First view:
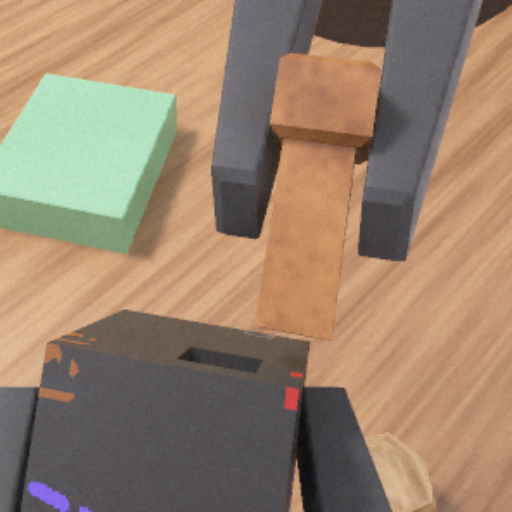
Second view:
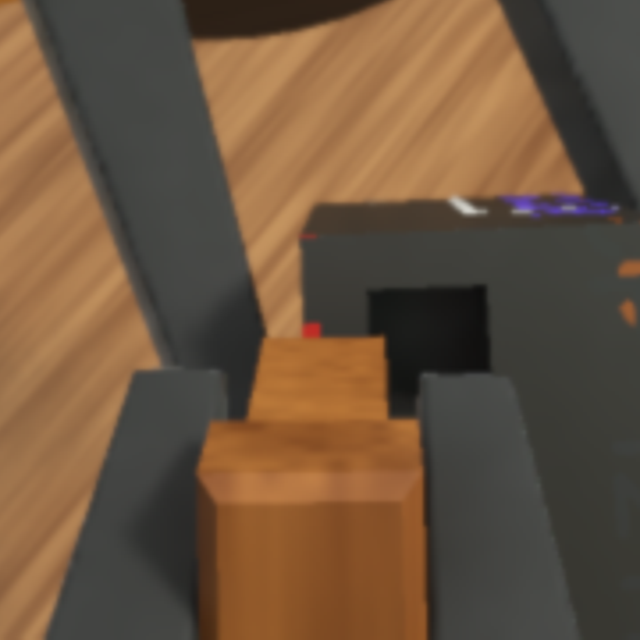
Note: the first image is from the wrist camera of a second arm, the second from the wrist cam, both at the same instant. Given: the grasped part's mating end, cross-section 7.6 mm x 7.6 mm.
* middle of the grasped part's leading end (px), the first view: (294, 333)
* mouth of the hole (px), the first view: (221, 359)
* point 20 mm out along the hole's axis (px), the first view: (247, 163)
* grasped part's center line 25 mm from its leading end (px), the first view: (327, 103)
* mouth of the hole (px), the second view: (429, 349)
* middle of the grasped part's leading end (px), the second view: (325, 398)
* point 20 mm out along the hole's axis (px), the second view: (446, 398)
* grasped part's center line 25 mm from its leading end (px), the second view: (313, 562)
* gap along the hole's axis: 3 mm
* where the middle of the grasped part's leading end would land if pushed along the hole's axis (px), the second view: (325, 390)
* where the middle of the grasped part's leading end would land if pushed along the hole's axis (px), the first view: (290, 367)
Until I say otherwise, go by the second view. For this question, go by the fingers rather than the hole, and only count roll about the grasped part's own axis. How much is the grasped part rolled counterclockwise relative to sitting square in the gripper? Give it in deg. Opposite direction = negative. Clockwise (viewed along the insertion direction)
2
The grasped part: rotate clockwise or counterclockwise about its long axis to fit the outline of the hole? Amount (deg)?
counterclockwise, 1°
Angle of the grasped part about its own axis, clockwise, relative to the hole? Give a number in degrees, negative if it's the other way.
1
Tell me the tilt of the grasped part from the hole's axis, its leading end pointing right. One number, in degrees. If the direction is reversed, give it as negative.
0
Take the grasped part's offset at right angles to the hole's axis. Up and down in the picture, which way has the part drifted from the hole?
Down
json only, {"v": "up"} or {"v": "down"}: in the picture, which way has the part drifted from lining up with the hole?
{"v": "down"}
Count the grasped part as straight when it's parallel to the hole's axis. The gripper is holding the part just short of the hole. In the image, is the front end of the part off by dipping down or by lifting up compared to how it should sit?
up
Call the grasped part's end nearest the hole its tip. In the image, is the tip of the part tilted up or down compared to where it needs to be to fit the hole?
up
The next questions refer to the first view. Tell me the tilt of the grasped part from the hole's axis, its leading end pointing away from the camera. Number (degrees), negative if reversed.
-9
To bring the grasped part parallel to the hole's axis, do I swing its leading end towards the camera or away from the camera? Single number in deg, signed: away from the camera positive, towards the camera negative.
9
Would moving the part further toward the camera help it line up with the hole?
Yes
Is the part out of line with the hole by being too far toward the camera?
No
